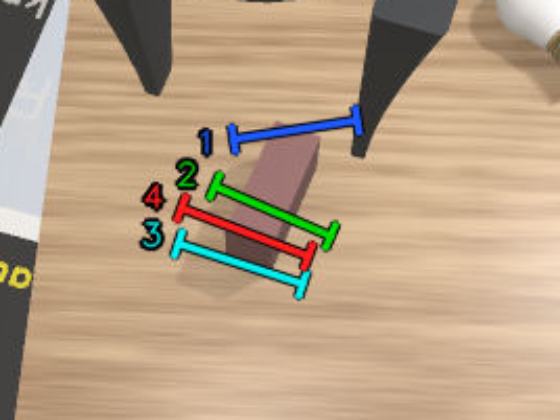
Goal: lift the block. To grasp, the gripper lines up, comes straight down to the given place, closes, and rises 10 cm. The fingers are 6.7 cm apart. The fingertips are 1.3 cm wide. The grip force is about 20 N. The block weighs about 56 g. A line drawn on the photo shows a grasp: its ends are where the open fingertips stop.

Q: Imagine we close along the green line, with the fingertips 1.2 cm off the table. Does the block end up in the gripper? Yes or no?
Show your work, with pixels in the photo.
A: Open fingertips: [214, 186] and [330, 236]
Way in: clear.
The fingers overlap it by 2.5 cm from their tips.
Width at the pads: 2.5 cm
Once gripped, the pads press on it head-on.
Weight: about 56 g
Center of mass: [272, 198], 0.4 cm horizontally from the middle of where it's gripped
The pads can hold that.
Answer: Yes
